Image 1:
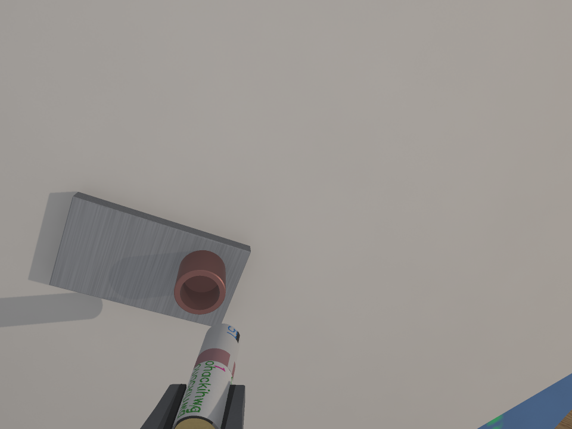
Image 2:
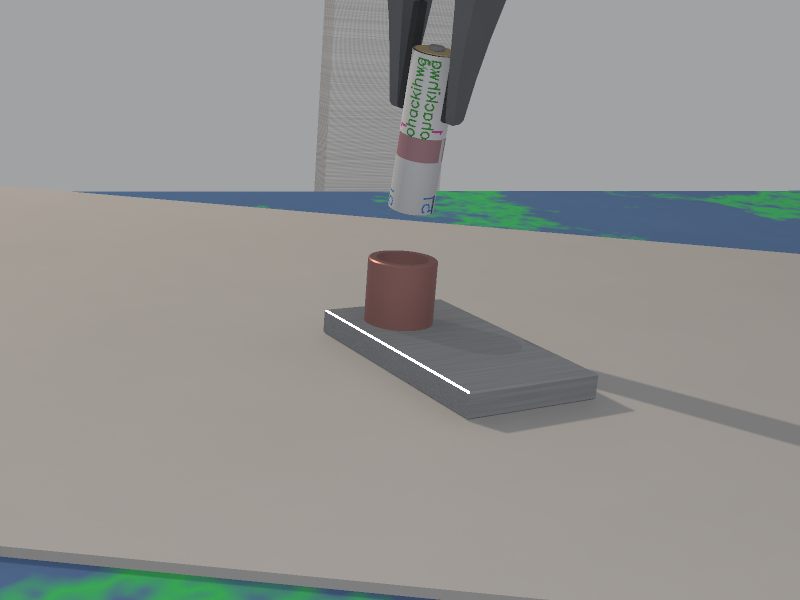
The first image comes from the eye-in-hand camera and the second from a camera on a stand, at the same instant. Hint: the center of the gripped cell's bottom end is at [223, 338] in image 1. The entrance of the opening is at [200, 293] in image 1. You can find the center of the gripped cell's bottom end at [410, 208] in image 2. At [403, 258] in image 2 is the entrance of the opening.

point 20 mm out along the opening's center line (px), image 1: [196, 320]
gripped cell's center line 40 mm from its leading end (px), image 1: [202, 411]
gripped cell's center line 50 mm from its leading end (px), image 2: [436, 50]
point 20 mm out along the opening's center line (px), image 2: [408, 192]
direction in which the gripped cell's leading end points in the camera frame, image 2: [-0.15, 0.90, 0.40]
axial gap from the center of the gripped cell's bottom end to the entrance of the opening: 12 mm
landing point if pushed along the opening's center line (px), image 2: [407, 246]
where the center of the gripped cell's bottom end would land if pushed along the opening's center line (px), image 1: [223, 321]

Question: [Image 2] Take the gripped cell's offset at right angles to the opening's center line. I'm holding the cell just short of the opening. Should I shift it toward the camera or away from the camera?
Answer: I should shift it toward the camera.

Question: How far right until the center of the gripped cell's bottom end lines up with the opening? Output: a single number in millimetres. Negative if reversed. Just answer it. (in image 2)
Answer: -1

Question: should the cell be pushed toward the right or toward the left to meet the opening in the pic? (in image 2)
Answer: toward the left

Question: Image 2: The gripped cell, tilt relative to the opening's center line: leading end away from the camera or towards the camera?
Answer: away

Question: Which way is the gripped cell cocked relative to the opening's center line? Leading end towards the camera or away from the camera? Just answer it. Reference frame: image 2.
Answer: away

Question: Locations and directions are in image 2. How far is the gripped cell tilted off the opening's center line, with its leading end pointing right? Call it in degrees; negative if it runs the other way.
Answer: -4.6

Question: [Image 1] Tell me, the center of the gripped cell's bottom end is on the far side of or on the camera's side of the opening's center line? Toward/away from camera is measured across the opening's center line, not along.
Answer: far side

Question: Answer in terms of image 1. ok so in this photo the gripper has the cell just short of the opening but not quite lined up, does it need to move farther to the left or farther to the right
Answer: farther to the left
